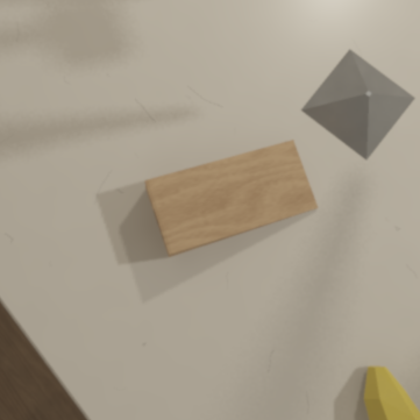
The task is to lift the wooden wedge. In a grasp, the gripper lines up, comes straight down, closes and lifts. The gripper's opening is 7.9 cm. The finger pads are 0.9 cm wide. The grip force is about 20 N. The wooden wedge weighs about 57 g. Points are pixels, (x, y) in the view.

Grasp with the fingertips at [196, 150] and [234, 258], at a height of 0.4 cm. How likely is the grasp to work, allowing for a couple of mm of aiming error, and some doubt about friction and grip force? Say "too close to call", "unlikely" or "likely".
likely
